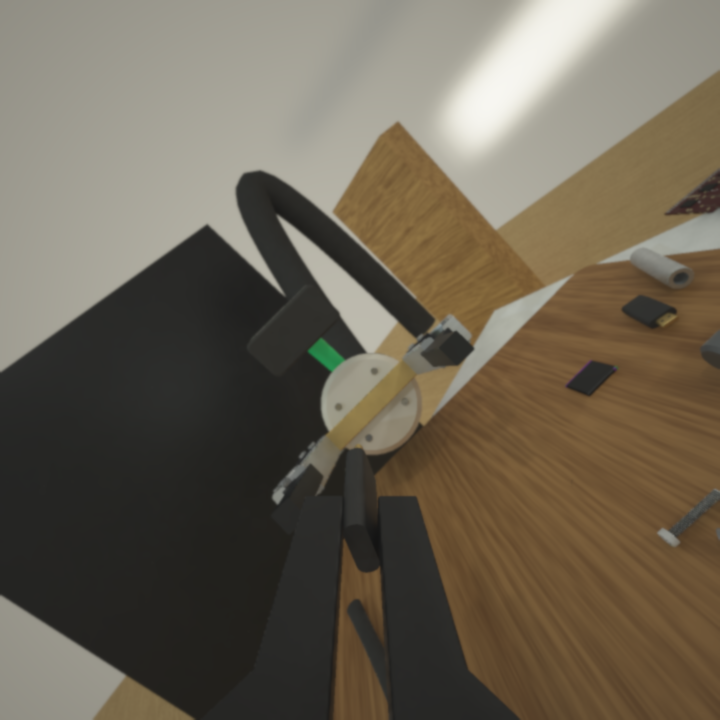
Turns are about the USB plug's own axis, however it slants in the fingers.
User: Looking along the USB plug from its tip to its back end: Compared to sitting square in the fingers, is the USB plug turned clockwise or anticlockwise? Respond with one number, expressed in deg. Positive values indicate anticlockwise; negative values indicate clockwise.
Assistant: -19

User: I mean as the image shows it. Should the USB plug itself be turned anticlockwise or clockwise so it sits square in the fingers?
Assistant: clockwise

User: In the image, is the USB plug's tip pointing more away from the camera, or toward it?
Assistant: away

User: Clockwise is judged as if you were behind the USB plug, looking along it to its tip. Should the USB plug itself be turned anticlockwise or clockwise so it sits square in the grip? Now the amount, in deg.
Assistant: 19° clockwise

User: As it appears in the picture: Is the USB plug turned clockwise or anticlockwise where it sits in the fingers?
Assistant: anticlockwise
